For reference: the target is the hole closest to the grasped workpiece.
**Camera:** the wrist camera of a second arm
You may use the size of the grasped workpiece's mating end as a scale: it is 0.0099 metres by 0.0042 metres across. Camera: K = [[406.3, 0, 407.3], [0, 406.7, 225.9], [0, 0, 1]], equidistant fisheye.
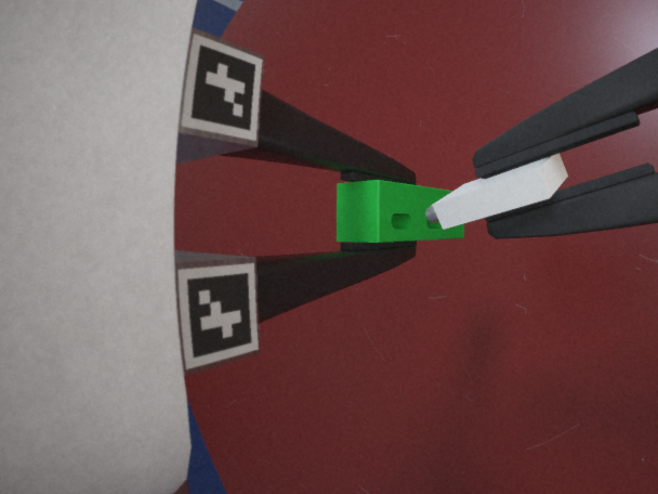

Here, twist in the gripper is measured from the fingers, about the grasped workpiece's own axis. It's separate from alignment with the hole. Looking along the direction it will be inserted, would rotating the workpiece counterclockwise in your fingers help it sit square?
No
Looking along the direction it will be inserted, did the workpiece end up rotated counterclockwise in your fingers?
Yes
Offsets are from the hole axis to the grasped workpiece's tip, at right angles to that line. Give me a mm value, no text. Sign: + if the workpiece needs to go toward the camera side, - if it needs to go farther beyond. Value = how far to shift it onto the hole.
-6.1
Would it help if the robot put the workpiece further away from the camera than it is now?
Yes
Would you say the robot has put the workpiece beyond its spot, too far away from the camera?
No
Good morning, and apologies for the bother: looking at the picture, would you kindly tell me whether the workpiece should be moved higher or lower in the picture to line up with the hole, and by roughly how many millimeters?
Lower, by 2.5 mm
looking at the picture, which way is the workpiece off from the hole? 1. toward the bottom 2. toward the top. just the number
2
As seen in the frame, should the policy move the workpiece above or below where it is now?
Below
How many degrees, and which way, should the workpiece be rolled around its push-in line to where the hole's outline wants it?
22° clockwise.
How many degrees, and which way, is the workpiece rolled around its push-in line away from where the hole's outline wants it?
22° counterclockwise.
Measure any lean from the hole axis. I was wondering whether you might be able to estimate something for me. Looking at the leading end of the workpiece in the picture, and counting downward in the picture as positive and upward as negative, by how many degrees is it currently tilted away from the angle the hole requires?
+13°
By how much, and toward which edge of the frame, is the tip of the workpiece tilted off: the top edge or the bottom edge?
13° toward the bottom edge
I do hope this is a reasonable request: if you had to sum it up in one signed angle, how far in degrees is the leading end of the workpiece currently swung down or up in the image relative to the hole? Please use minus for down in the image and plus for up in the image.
-13°
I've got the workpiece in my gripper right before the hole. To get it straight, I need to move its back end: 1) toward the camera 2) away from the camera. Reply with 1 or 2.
2
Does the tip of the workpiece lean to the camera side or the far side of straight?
It leans to the far side, by 7°.
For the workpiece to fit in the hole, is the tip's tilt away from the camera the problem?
Yes
